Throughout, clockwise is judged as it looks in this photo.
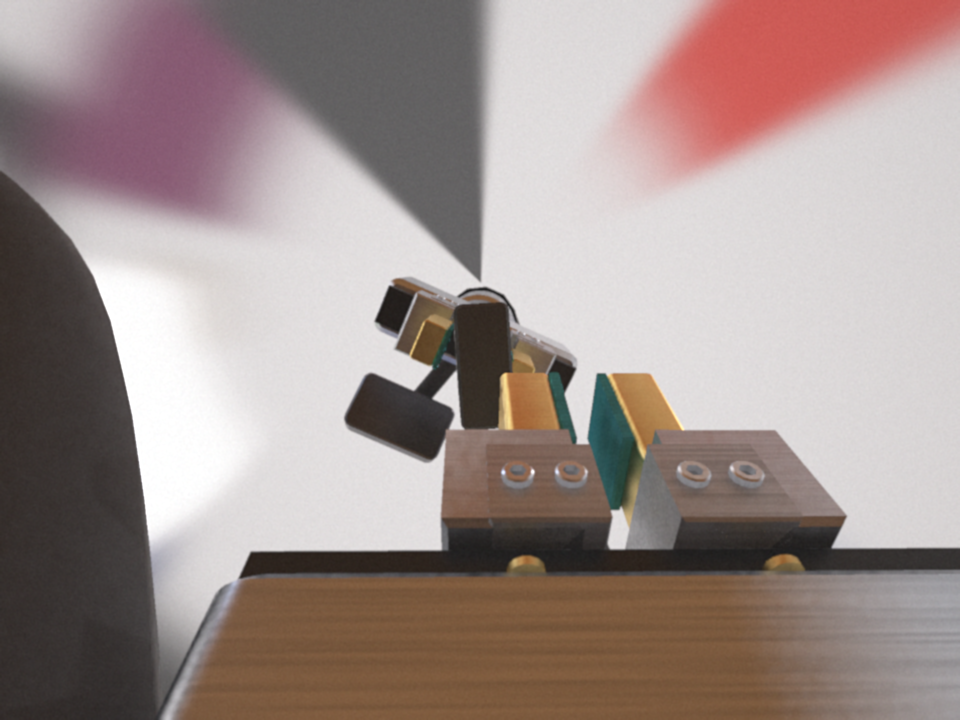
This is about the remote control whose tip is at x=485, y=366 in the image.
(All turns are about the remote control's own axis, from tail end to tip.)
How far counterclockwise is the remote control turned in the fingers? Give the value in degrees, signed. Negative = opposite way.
+27
